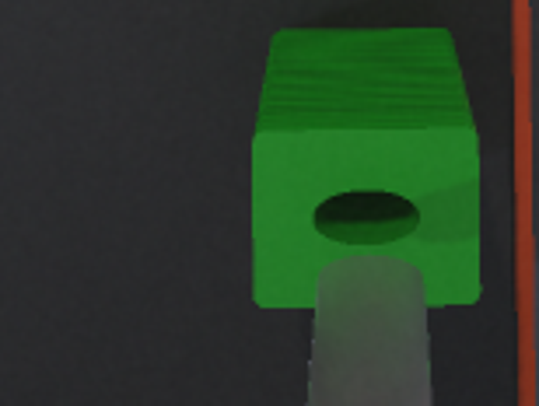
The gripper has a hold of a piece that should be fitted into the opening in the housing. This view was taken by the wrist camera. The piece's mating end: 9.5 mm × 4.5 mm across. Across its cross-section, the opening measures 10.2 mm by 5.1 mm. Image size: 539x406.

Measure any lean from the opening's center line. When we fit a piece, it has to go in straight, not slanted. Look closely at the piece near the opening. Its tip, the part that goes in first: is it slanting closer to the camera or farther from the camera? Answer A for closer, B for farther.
A

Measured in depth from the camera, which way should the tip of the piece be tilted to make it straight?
Away from the camera

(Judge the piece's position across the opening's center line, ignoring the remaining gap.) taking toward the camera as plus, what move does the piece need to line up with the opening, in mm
+2.4 mm

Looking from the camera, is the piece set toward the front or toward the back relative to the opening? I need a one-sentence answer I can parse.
It is set toward the back.
